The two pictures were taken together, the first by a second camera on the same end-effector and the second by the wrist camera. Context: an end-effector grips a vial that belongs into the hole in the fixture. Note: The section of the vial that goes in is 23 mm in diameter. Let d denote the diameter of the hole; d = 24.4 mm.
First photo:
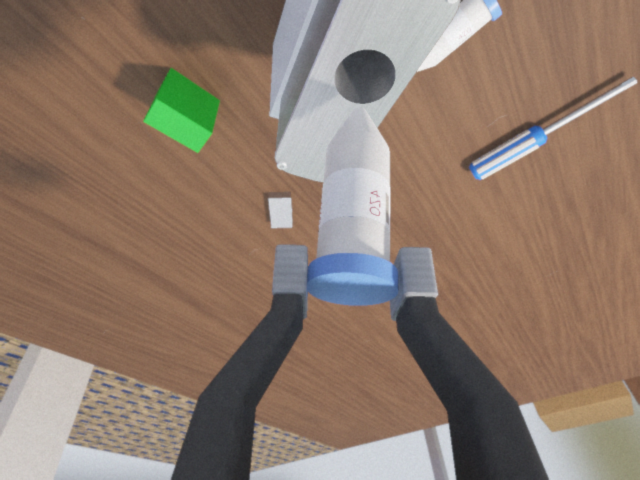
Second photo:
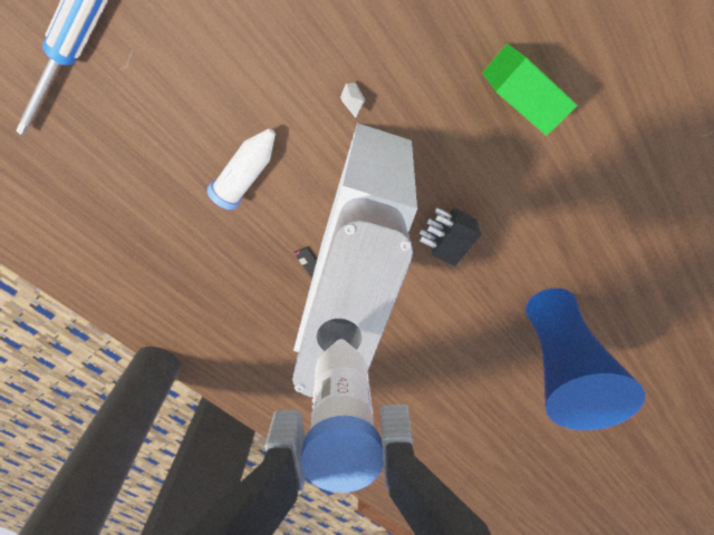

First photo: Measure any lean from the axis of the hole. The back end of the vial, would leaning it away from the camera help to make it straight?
No
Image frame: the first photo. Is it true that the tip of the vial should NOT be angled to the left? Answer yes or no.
no
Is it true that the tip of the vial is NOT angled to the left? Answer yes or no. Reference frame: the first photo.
yes
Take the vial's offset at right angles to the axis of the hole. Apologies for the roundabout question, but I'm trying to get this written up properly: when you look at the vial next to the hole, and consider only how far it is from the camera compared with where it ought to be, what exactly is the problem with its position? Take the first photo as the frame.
It's too far from the camera
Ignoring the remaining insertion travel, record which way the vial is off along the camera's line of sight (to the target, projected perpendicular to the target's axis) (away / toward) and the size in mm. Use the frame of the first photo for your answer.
Away, 5.0 mm
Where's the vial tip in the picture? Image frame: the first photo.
(359, 113)
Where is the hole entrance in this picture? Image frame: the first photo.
(364, 78)
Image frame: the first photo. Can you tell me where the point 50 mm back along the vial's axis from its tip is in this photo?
(354, 222)
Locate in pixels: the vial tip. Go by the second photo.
(341, 344)
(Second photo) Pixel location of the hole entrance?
(339, 337)
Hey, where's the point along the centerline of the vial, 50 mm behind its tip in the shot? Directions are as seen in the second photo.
(342, 412)
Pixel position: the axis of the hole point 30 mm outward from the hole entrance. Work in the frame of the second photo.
(335, 374)
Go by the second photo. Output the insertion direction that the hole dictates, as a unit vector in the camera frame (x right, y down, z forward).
[0.02, -0.42, 0.91]
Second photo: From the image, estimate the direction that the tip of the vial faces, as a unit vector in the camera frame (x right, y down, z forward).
[-0.04, -0.35, 0.93]
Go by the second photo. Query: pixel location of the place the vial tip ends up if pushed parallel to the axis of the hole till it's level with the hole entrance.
(342, 328)
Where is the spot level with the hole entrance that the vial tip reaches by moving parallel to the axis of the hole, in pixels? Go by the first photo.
(357, 90)
